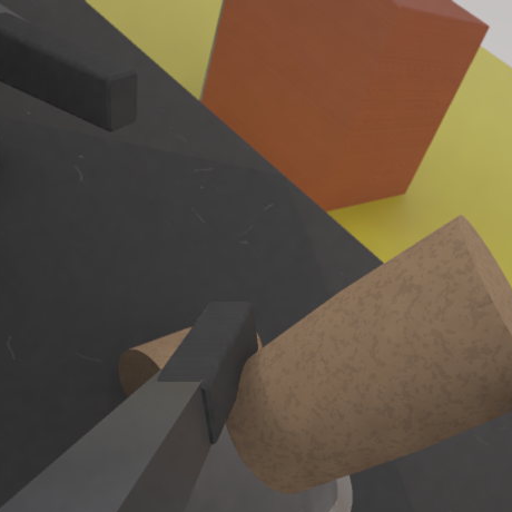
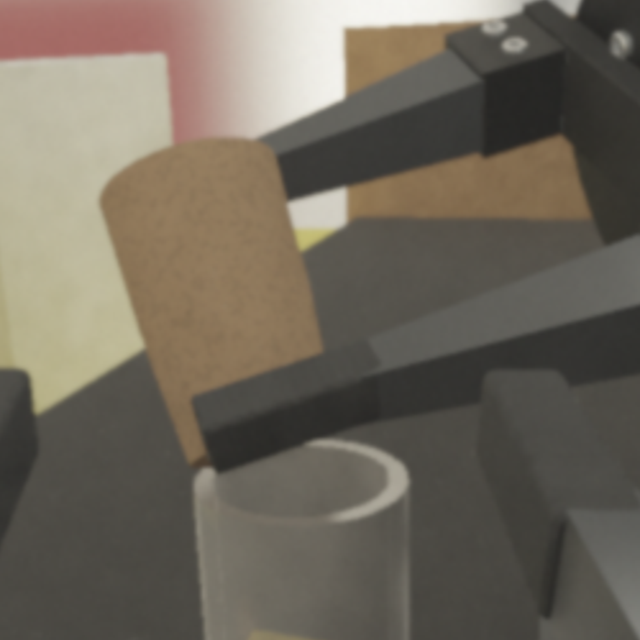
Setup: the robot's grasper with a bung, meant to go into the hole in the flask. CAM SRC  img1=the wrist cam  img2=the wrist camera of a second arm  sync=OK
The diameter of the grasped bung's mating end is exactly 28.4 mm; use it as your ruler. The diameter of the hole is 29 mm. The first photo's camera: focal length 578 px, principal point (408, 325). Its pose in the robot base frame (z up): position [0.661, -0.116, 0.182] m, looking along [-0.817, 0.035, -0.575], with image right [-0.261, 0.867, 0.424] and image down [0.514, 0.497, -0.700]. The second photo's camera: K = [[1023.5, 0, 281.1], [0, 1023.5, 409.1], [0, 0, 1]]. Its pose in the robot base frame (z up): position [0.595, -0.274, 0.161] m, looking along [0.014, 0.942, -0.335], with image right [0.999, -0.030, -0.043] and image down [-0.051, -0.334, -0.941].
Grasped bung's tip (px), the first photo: (273, 426)
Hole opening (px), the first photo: (258, 478)
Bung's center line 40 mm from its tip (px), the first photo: (475, 319)
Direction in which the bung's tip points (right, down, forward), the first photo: [-0.84, 0.46, 0.28]
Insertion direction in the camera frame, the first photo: [-0.42, 0.70, 0.58]
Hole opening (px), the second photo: (300, 478)
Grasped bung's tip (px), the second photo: (264, 445)
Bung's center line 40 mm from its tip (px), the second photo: (197, 214)
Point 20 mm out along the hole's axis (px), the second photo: (295, 360)
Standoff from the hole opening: 0.0070 m
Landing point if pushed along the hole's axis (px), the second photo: (266, 486)
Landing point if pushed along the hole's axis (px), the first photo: (262, 449)
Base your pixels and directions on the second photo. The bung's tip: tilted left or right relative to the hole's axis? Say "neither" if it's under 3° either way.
Right
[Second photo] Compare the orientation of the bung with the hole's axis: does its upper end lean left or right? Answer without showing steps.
Left
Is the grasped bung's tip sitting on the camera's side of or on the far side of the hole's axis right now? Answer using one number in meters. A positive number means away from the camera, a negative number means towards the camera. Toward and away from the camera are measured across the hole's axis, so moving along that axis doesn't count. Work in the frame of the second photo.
-0.0024
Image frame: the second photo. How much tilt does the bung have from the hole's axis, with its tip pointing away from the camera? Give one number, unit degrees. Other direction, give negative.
-30
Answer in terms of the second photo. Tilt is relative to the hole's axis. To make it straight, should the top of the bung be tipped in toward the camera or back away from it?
It should be tipped 30 degrees in toward the camera.
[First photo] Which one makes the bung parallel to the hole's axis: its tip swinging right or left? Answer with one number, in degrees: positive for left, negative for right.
-31
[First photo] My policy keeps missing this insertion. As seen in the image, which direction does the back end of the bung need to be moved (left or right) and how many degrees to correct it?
Left, 31 degrees
